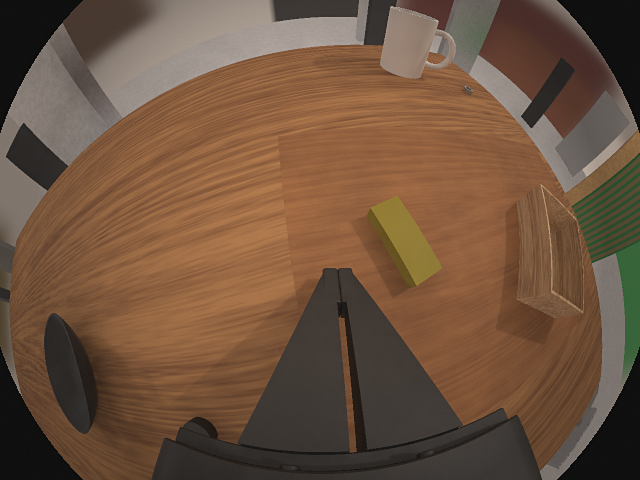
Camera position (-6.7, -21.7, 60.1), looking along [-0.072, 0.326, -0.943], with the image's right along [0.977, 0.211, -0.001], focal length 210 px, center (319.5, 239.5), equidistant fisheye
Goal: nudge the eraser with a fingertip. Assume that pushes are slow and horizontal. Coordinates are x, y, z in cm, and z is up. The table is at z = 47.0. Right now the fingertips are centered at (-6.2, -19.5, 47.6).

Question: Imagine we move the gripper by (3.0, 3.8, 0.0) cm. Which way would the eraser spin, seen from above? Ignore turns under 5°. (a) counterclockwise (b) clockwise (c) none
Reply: b

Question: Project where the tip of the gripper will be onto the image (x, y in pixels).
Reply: (390, 229)

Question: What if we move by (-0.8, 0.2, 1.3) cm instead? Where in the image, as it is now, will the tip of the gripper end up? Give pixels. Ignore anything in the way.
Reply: (326, 265)
